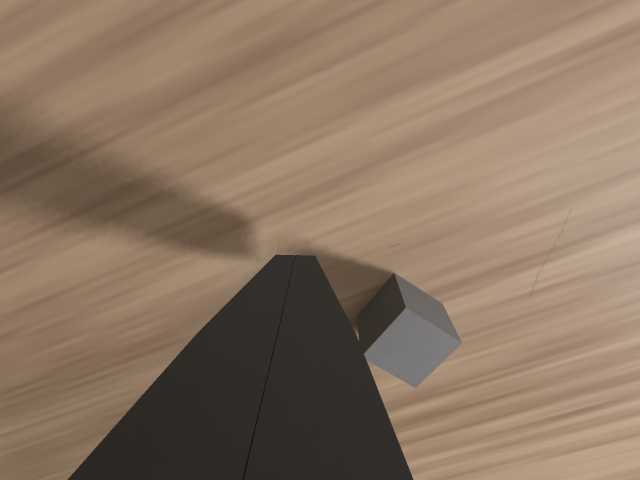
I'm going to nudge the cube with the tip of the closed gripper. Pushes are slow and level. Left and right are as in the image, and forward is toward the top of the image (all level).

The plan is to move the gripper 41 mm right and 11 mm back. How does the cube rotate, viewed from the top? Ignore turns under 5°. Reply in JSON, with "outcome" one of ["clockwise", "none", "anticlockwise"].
{"outcome": "clockwise"}
